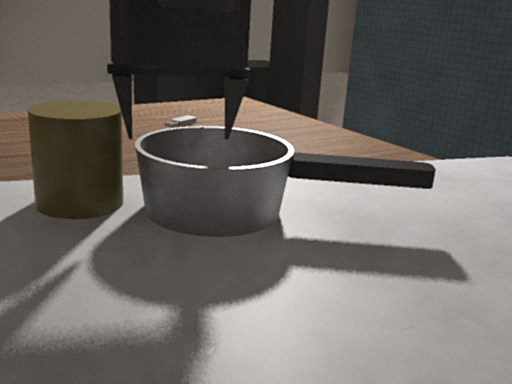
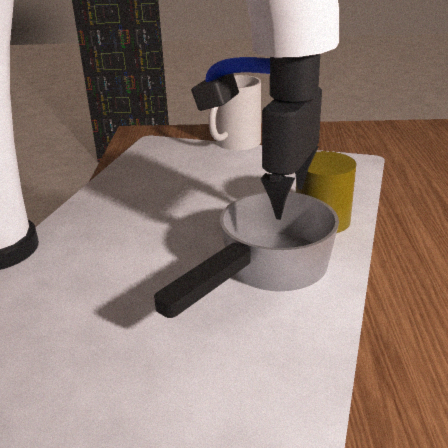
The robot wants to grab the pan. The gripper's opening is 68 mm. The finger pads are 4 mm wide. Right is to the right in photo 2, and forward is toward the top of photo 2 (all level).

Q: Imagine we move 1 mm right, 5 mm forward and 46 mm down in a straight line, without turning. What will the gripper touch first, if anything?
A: The cylinder
